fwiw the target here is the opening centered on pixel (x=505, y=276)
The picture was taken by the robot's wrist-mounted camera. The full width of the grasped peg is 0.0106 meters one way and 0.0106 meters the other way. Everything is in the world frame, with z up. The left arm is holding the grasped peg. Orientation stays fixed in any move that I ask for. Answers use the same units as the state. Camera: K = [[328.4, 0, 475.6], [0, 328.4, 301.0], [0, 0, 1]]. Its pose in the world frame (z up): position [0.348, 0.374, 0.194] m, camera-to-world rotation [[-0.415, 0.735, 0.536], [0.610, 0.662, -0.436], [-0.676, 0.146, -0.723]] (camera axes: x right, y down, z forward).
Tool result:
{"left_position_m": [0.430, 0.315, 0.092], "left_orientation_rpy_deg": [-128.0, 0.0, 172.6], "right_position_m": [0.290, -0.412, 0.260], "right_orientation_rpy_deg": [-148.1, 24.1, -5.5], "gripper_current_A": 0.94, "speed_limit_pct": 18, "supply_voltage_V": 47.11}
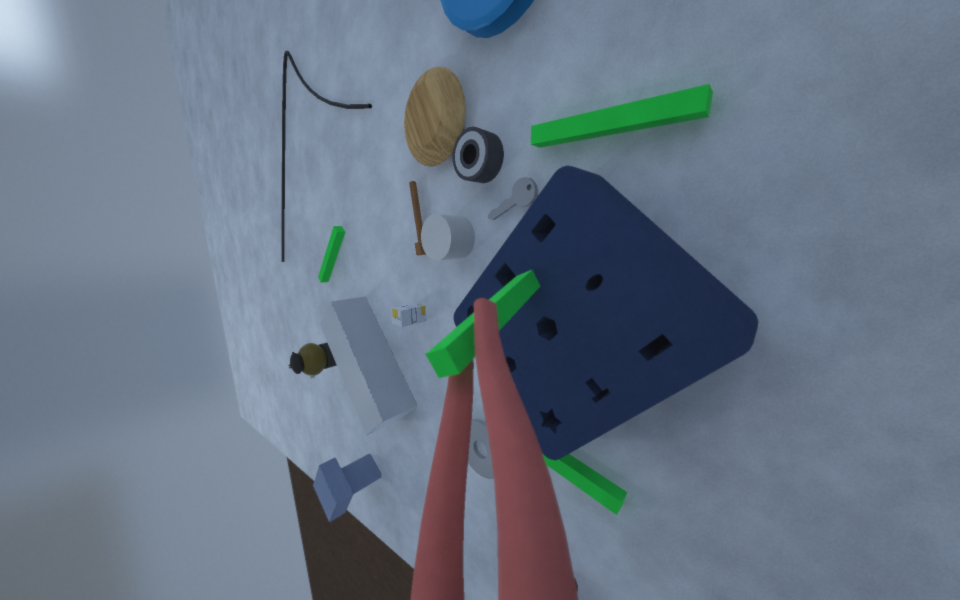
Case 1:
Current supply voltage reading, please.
47.11 V
